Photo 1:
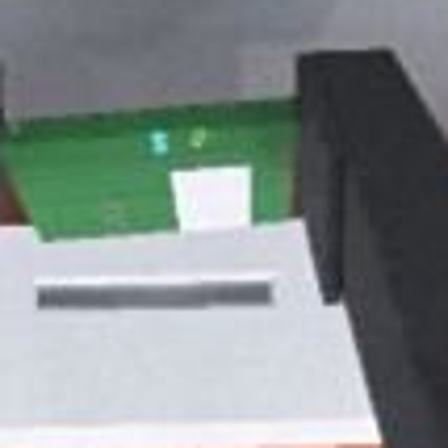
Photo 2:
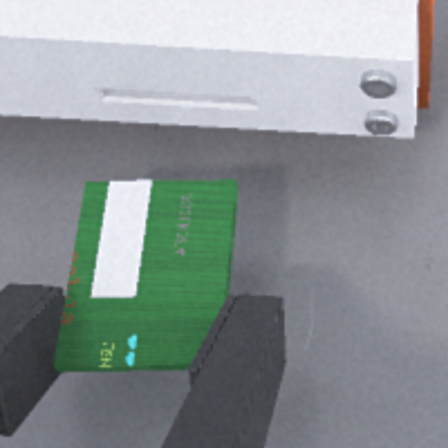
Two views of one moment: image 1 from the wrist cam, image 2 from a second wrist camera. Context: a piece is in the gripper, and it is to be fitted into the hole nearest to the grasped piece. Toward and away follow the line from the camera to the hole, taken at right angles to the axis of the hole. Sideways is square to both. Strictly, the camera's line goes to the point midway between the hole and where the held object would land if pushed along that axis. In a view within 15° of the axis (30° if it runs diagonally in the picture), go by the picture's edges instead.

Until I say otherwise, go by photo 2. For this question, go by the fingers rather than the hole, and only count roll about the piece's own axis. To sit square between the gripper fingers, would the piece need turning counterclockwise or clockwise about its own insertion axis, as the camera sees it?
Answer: Clockwise
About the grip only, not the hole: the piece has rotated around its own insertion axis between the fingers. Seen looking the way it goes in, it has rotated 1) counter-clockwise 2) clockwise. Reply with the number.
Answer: 1
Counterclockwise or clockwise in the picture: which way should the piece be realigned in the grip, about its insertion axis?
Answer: clockwise
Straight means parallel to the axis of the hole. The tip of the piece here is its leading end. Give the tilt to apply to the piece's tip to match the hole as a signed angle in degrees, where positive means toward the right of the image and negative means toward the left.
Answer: +2°
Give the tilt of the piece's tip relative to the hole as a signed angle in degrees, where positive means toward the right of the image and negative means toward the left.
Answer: -2°
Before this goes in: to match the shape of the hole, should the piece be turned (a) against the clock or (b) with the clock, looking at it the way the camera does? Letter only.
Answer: b
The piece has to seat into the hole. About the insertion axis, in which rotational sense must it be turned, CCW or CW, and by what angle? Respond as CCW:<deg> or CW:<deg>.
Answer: CW:3
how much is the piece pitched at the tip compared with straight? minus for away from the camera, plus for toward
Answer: -4°
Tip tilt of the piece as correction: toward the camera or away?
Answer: As correction, the tip should be tilted 4° toward the camera.
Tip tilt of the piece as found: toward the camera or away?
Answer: As found, the tip is tilted 4° away from the camera.
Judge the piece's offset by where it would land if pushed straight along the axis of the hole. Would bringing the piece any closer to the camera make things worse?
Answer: No
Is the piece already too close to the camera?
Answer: No
